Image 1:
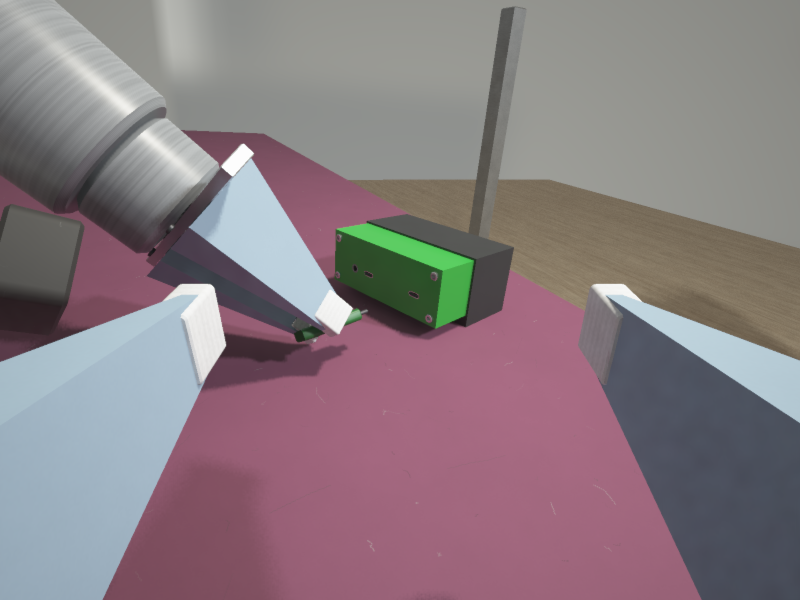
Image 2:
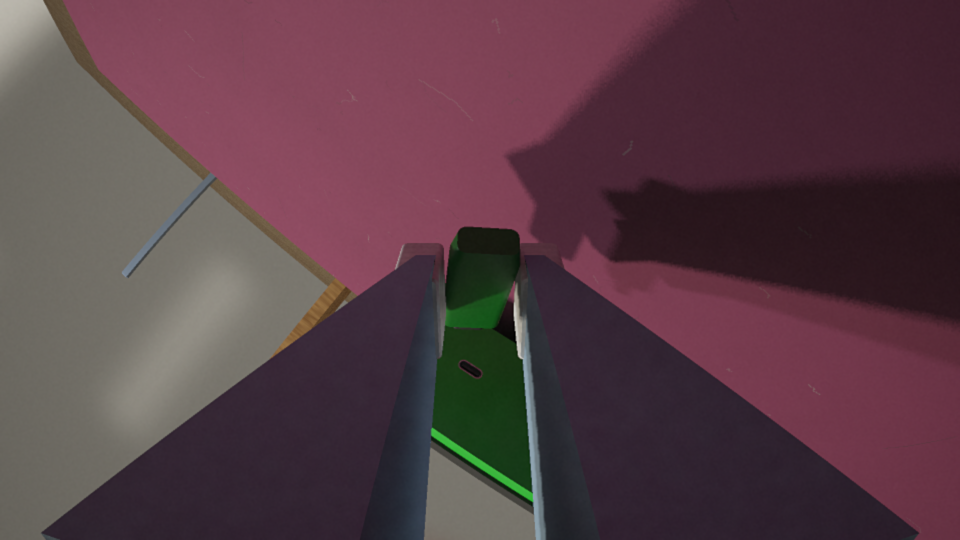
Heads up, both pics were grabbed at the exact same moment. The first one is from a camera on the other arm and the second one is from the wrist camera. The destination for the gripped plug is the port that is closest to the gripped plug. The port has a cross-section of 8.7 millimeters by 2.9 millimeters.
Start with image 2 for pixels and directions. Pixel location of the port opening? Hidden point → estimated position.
[470, 369]
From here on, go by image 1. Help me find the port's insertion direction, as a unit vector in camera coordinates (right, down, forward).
[0.69, -0.25, 0.68]
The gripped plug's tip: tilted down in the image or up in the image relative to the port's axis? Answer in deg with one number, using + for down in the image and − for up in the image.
-1.4
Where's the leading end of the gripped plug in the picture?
[364, 311]
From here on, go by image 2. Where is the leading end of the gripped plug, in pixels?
[467, 325]
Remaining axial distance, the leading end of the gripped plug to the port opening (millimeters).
44.5 mm
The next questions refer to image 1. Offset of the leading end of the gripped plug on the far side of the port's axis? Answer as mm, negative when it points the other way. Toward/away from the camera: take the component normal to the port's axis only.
0.1
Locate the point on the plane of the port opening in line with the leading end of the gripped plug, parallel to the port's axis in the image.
[413, 294]
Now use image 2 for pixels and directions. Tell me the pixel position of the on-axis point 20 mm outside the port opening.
[469, 352]
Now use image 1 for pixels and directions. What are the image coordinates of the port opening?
[413, 294]
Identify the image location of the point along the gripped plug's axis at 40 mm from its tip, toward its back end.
[307, 333]
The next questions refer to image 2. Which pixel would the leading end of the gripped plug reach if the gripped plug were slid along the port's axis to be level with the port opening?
[470, 369]
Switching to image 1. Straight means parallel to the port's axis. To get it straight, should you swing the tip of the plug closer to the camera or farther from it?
farther
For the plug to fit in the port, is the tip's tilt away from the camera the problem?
No
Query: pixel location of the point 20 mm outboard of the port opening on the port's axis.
[392, 302]
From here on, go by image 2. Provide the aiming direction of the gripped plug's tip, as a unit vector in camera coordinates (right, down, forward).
[-0.11, 0.46, 0.88]
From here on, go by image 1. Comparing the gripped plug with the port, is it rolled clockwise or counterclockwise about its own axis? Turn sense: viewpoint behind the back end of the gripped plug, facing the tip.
Counterclockwise
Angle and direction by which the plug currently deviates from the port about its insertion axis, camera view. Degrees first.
34.0° counterclockwise
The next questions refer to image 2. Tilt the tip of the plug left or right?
Right
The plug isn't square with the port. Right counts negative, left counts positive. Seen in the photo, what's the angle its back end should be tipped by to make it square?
6.4°
